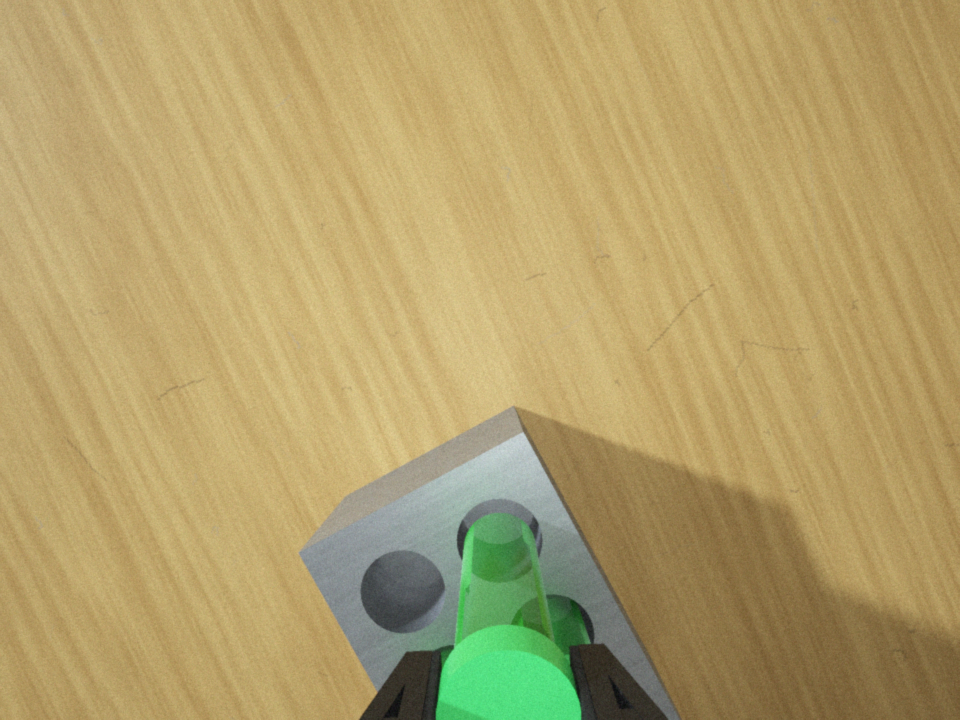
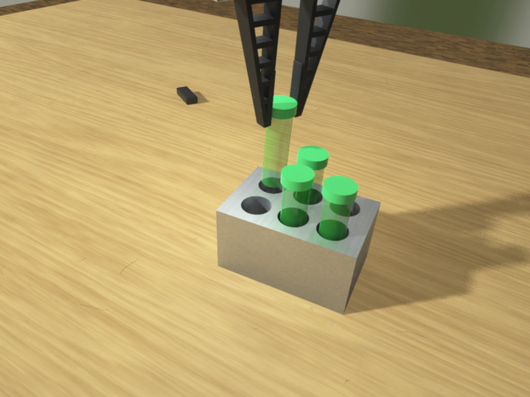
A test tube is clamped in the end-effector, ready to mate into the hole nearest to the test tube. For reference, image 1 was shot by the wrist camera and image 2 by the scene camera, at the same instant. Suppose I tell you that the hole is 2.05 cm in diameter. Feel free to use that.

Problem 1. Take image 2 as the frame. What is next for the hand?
Swing the test tube's rear end 2 degrees farther from the camera, pivoting on its tip. Then slide it straight in.
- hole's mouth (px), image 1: [499, 540]
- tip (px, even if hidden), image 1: [499, 545]
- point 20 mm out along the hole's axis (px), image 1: [501, 574]
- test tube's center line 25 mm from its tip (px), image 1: [502, 596]
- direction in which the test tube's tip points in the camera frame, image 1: [0.02, -0.10, 0.99]
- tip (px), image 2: [273, 181]
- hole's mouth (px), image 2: [272, 185]
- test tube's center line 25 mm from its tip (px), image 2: [276, 151]
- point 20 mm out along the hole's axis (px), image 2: [274, 161]
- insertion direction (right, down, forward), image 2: [-0.04, 0.80, 0.59]
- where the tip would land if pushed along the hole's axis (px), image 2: [272, 185]
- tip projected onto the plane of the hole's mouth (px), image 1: [499, 540]
